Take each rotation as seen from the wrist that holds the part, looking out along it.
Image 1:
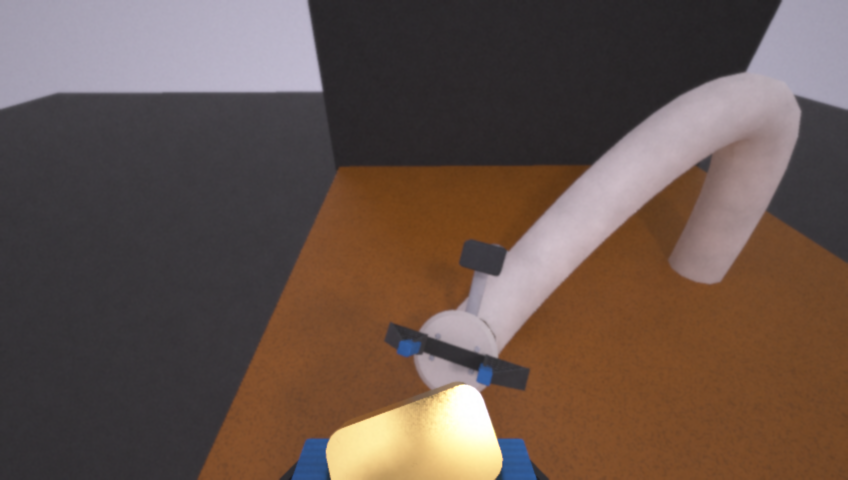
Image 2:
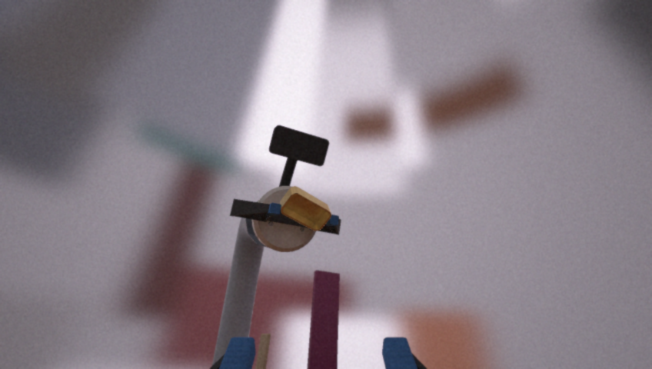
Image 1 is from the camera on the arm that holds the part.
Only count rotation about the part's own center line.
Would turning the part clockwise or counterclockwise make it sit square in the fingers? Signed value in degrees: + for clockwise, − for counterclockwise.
19
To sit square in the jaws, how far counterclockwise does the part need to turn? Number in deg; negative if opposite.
-19
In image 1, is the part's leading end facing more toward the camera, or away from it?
away
